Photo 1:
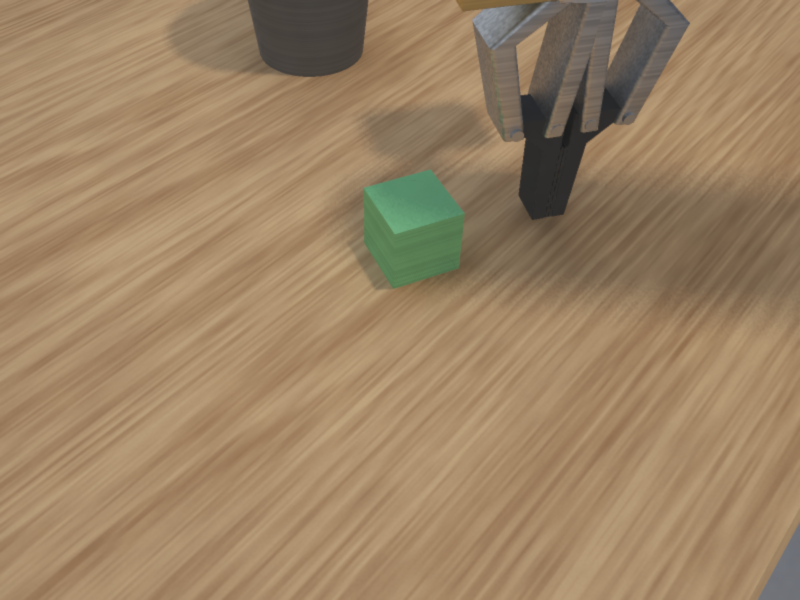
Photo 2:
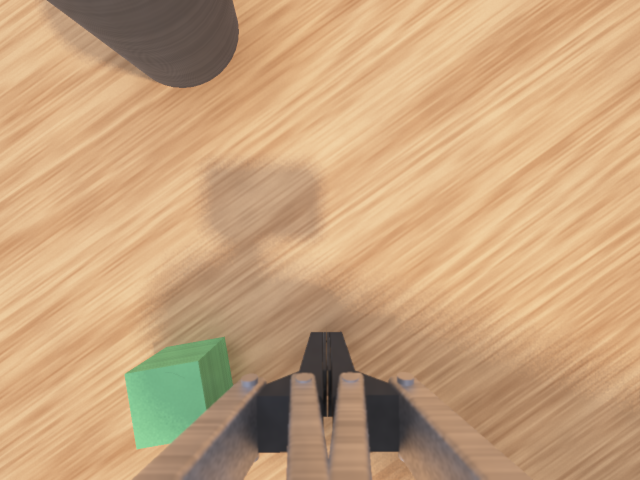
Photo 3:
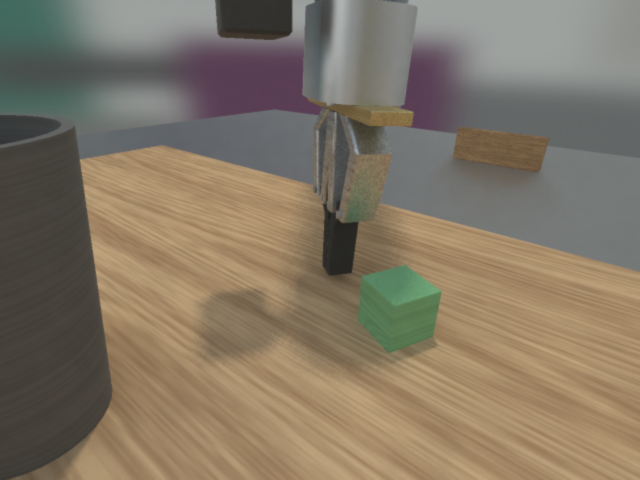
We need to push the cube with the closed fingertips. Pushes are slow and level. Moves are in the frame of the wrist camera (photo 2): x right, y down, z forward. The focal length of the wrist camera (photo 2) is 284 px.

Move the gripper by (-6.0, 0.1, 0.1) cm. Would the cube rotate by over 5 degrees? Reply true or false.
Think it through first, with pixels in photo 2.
The push goes from (326, 349) to (190, 349).
In photo 2, it goes mostly left.
The center of mass is at (185, 386). Projected to the push's height, it's at (196, 375).
The push's line passes above the center of mass.
Pushing left, above the center of mass, turns it counterclockwise.
Answer: true
